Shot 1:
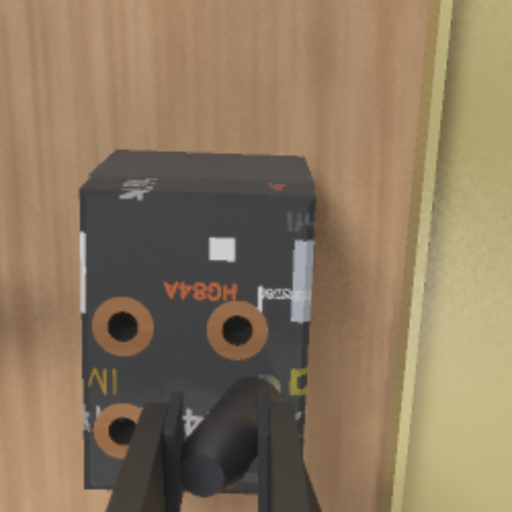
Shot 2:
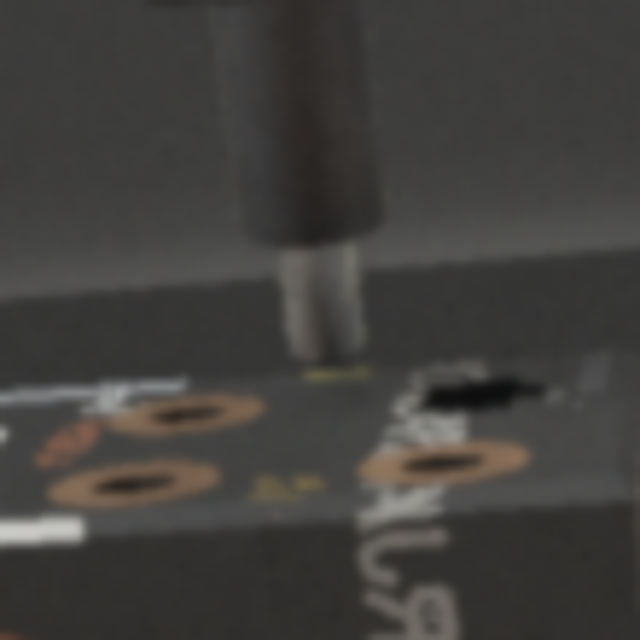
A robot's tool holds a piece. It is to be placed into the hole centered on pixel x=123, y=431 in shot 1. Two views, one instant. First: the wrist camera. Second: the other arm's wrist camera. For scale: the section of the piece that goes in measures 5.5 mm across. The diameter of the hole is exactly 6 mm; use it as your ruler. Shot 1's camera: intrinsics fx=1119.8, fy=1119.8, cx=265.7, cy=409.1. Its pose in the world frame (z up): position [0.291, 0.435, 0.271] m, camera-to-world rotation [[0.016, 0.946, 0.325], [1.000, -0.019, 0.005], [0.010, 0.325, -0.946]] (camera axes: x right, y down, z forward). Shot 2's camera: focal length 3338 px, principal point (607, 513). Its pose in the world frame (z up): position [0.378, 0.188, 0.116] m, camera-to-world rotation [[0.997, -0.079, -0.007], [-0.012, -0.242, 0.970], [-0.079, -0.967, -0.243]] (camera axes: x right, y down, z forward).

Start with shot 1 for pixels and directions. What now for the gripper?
Tilt the piece's tail end 14° right and 3° closer to the camera, pivoting on its leading end. Shift the piece 26.2 mm left and 14.4 mm farther from the camera. Then guide it straight in.
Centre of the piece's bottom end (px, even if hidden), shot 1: (267, 386)
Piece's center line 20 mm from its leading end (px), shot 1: (241, 421)
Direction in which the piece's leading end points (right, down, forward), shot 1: [0.23, -0.33, 0.92]
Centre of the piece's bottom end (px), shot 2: (328, 354)
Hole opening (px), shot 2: (443, 463)
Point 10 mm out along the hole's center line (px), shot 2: (429, 318)
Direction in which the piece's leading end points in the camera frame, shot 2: [0.07, 0.88, 0.47]
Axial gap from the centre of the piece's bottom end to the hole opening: 2.6 mm
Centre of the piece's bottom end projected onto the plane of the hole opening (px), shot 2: (332, 388)
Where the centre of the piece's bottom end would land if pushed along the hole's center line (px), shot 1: (267, 382)
